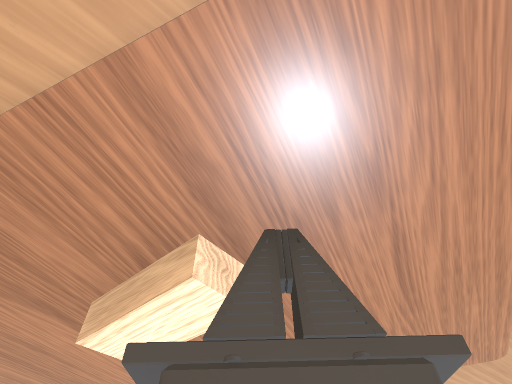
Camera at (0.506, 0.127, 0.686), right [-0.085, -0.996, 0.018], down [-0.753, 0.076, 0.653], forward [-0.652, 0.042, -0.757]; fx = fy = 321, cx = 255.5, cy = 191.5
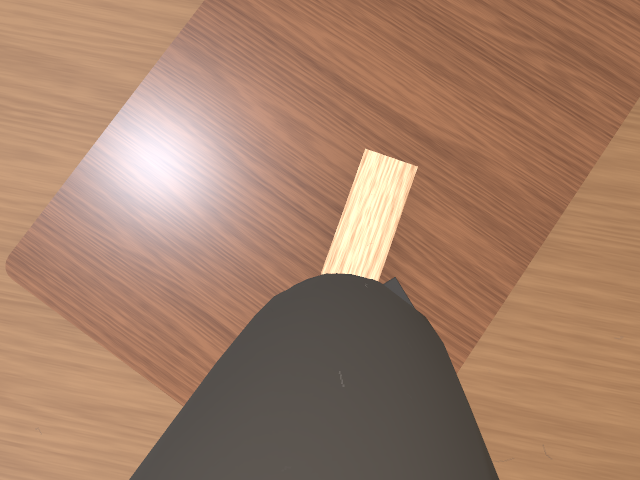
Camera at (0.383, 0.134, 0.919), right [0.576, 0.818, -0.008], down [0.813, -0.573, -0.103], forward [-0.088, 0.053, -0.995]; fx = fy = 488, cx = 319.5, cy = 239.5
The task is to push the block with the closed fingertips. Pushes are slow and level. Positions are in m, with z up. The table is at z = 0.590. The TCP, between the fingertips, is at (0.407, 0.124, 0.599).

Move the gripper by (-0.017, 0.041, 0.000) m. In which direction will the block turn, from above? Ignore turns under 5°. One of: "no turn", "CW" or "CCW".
CCW

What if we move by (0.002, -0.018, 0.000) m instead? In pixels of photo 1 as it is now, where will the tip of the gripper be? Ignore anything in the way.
(325, 229)
